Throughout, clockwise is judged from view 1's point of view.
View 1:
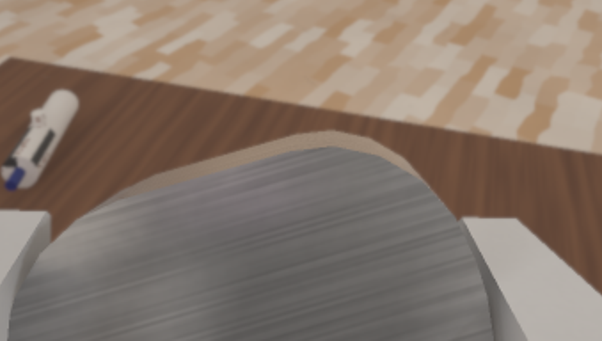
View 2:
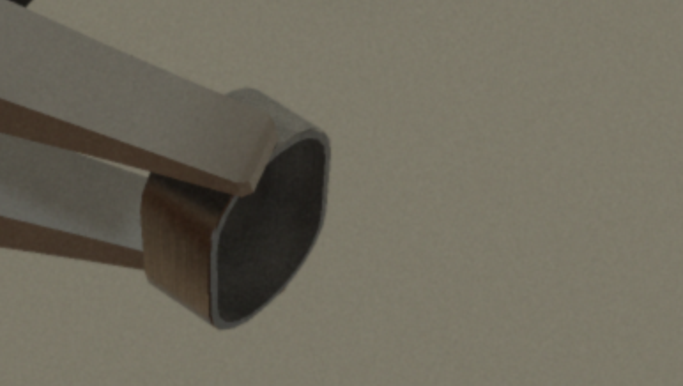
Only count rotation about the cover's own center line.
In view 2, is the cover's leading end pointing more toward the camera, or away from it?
toward
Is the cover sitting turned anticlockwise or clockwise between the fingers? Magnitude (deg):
anticlockwise, 17°
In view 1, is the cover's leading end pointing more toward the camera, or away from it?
away
